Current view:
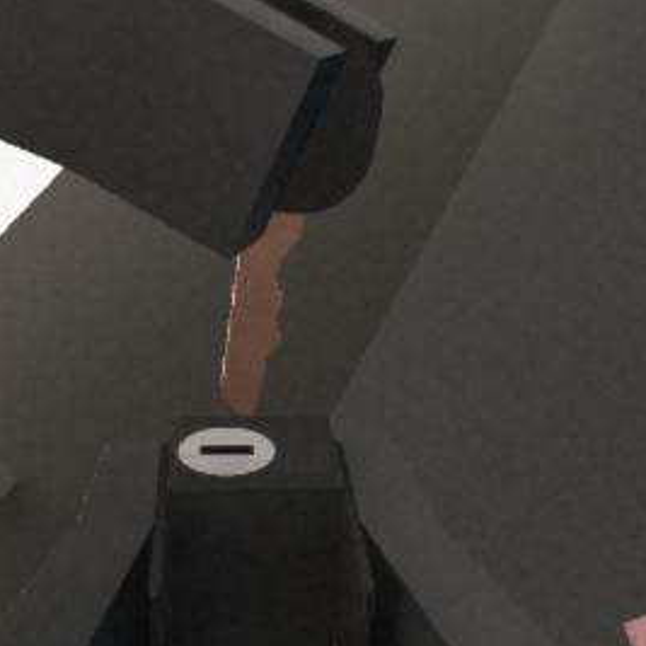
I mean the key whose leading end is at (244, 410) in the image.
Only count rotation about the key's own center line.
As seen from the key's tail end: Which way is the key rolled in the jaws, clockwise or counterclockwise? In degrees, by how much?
26 deg counterclockwise
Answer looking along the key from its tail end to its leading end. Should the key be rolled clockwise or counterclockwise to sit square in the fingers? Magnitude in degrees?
26 deg clockwise
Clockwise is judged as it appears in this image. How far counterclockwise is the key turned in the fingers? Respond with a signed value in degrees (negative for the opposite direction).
26
